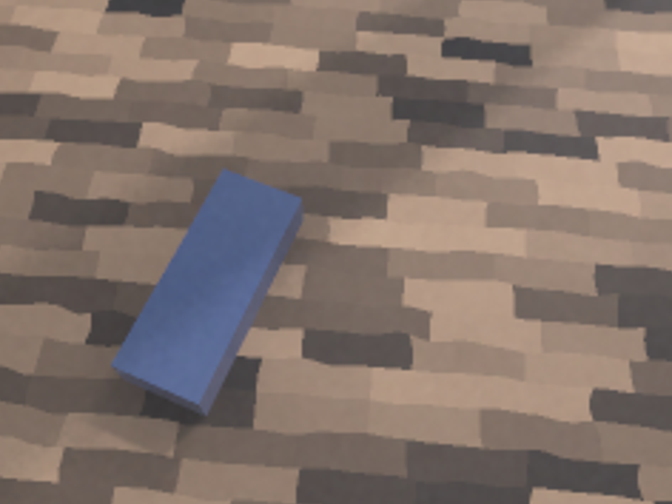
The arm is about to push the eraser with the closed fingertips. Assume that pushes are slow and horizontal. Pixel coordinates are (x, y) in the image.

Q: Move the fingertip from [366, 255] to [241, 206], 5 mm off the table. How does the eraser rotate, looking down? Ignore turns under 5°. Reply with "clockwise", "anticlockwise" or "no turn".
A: anticlockwise
